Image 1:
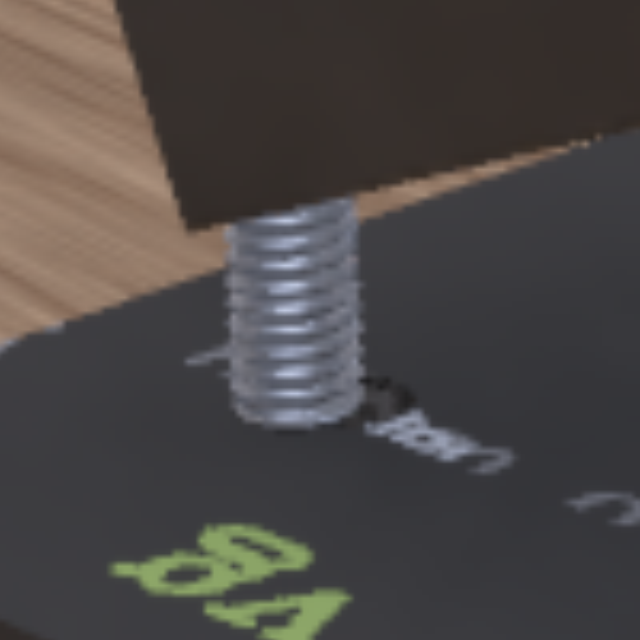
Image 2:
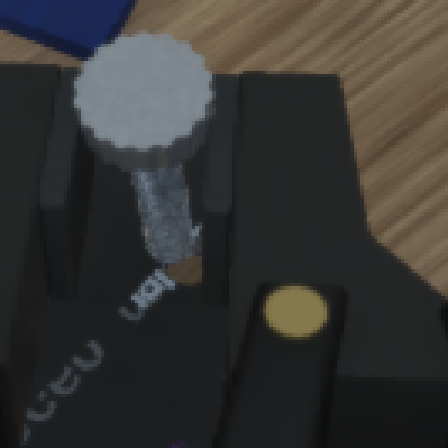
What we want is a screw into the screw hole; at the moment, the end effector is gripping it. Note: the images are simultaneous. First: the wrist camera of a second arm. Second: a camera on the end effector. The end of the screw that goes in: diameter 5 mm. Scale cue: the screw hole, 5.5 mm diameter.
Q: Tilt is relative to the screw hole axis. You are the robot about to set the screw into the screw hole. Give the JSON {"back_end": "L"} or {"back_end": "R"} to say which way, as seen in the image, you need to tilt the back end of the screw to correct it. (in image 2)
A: {"back_end": "R"}

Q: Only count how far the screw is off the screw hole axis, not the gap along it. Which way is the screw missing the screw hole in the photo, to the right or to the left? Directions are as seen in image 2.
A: It's missing it to the left.

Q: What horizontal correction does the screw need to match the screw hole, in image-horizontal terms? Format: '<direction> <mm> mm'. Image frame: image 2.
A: right 1.7 mm

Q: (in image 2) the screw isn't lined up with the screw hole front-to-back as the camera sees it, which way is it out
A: back, away from the camera

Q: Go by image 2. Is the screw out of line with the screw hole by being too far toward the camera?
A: No

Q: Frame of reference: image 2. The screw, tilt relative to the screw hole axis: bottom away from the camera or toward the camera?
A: Toward
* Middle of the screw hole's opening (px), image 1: (343, 397)
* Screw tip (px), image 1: (297, 406)
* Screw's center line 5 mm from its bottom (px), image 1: (292, 281)
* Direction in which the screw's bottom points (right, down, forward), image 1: [0.09, 0.84, 0.53]
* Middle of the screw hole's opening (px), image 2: (188, 259)
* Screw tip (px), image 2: (170, 243)
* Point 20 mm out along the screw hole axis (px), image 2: (183, 177)
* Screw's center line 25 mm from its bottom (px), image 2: (148, 118)
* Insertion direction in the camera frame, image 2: [-0.01, 0.48, 0.87]
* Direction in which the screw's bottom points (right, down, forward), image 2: [0.04, 0.54, 0.84]
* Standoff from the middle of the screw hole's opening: 0.3 mm
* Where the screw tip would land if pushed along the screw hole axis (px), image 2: (170, 244)
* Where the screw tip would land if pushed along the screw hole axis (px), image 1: (297, 414)

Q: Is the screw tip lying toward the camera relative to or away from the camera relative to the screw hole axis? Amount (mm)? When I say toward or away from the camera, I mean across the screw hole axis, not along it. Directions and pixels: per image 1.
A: Toward, 1.8 mm

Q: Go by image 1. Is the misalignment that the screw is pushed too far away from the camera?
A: No
